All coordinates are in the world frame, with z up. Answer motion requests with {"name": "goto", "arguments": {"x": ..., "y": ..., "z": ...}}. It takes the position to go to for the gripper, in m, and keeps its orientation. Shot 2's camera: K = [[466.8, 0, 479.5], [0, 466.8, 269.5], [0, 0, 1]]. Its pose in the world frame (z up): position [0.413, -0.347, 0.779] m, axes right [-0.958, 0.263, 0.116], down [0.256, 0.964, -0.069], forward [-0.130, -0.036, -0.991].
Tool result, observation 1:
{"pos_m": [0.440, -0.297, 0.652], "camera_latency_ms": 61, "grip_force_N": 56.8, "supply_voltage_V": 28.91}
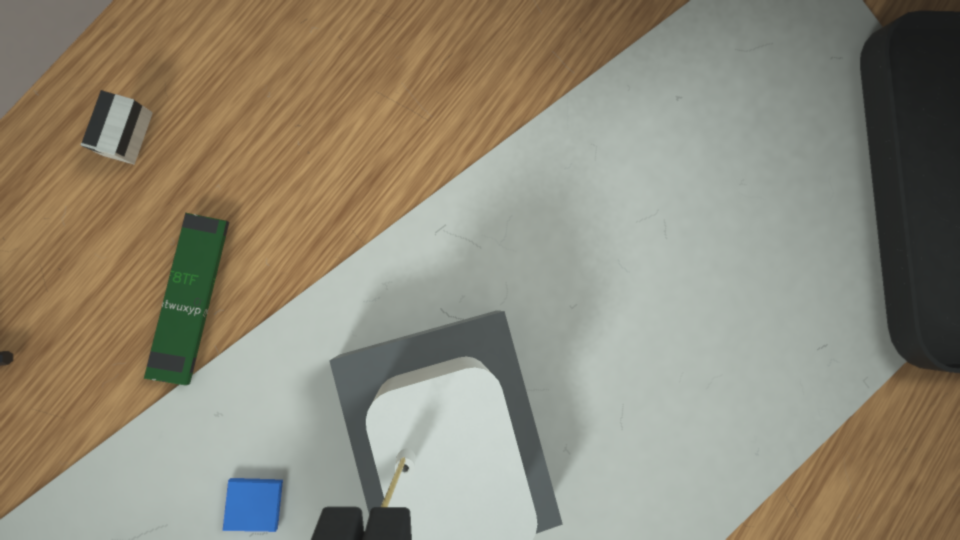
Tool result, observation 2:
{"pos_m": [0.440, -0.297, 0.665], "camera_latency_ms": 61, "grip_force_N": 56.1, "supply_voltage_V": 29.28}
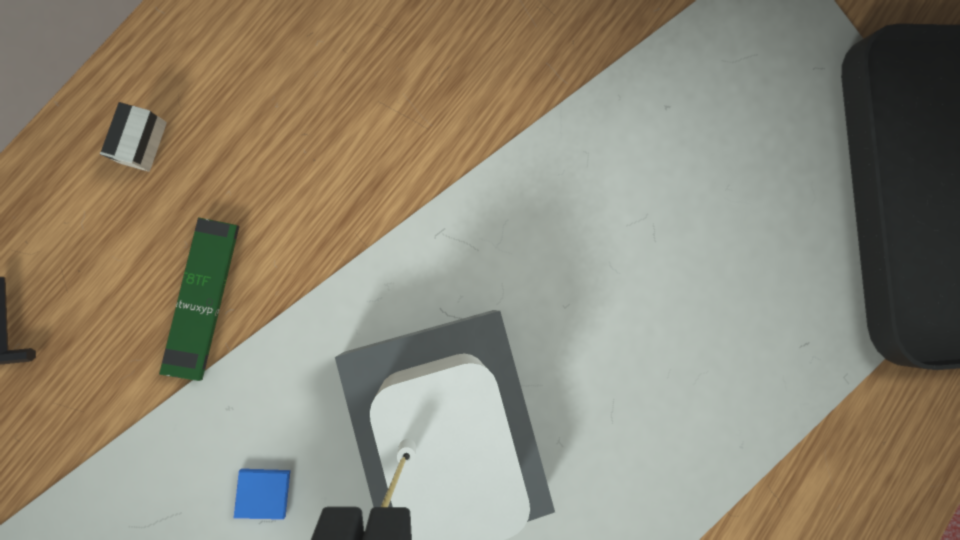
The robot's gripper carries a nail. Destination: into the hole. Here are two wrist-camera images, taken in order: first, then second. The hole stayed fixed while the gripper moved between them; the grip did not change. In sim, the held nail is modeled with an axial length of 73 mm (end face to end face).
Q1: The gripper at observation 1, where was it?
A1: [0.440, -0.297, 0.652]
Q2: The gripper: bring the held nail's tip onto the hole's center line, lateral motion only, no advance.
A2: {"name": "goto", "arguments": {"x": 0.441, "y": -0.293, "z": 0.665}}
